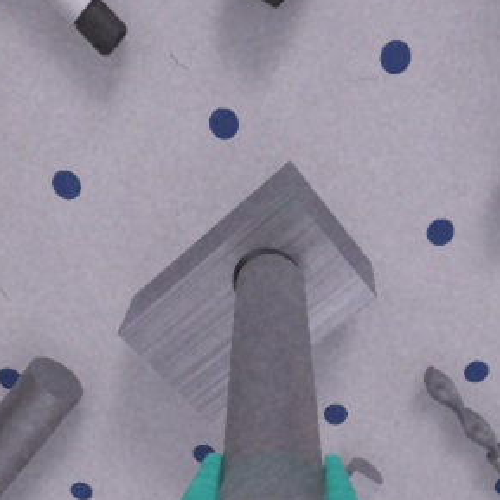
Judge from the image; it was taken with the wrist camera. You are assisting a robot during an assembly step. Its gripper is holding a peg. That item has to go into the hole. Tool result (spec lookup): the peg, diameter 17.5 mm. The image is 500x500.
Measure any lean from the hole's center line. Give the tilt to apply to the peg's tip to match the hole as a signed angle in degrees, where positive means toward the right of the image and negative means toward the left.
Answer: +2°
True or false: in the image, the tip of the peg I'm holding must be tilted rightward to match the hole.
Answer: True
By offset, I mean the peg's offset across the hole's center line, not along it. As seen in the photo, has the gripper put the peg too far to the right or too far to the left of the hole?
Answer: It has put it too far to the right.
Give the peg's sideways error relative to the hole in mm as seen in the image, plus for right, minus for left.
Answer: +1 mm
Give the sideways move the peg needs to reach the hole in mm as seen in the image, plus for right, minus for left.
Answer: -1 mm
